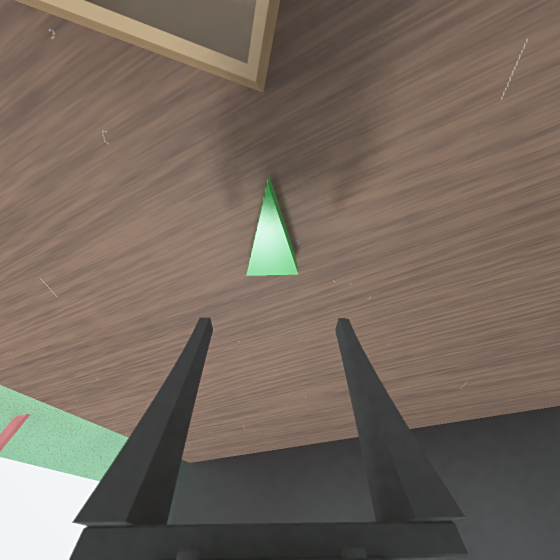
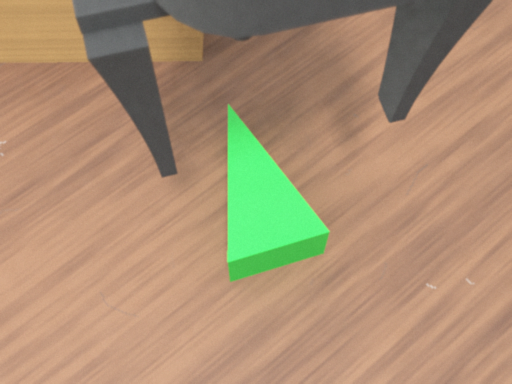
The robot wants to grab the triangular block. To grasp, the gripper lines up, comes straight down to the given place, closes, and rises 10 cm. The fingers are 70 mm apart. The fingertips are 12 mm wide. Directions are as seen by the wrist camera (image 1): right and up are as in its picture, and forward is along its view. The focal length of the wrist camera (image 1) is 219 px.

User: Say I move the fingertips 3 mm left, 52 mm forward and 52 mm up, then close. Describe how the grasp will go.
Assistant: It's held firmly, and lifts cleanly.
